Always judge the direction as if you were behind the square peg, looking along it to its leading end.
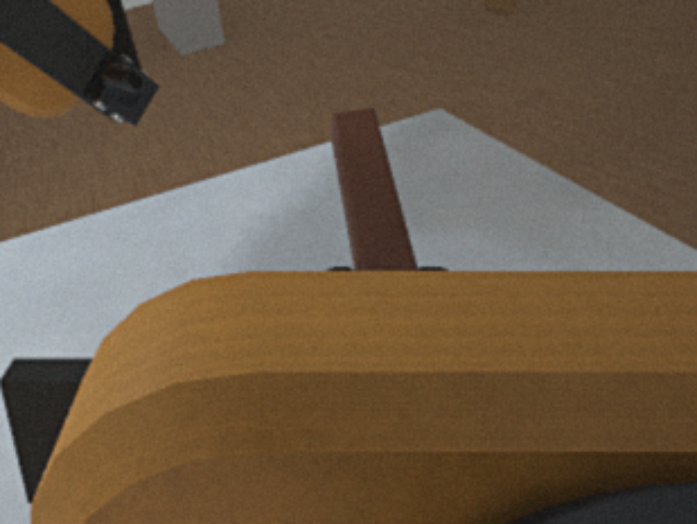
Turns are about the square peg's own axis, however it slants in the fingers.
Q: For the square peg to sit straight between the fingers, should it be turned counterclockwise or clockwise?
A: clockwise
